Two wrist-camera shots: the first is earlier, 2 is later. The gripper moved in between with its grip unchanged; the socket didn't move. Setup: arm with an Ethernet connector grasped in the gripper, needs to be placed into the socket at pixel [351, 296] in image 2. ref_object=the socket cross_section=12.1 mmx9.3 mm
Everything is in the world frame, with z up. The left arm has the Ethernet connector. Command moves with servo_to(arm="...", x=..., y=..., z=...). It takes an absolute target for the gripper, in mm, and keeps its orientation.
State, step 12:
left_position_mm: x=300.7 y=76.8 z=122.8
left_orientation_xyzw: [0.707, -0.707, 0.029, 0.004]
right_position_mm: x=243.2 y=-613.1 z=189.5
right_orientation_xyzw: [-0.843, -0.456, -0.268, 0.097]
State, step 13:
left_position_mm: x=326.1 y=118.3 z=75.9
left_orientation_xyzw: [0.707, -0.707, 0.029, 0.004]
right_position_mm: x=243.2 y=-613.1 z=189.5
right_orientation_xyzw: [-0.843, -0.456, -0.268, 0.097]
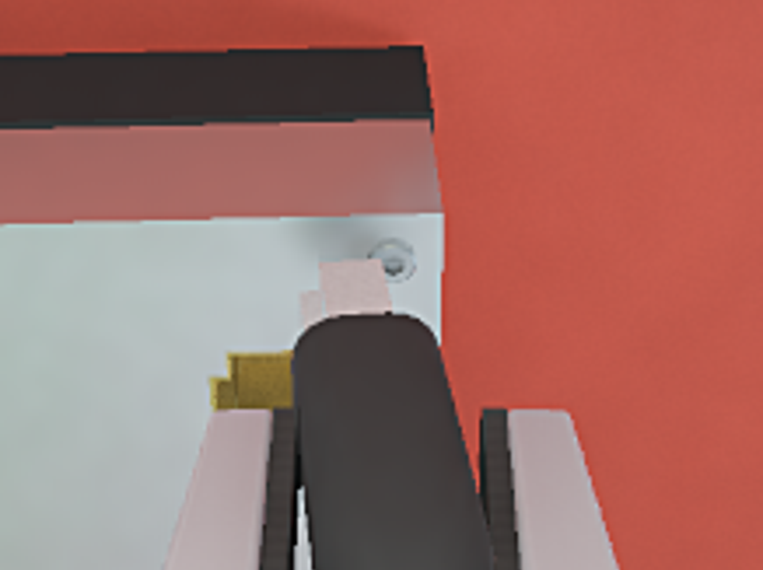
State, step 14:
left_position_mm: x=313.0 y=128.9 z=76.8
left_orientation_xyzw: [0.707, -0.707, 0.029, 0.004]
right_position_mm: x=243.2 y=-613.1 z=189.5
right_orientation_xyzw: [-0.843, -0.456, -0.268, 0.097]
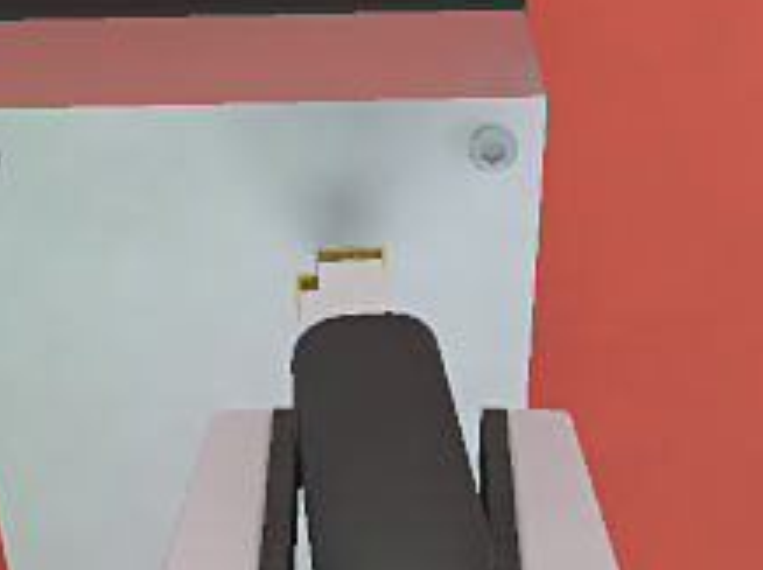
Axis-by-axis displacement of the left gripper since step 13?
x=-13.1 y=10.6 z=0.9
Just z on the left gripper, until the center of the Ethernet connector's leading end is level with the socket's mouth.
servo_to(arm="left", x=313.0, y=128.9, z=67.0)
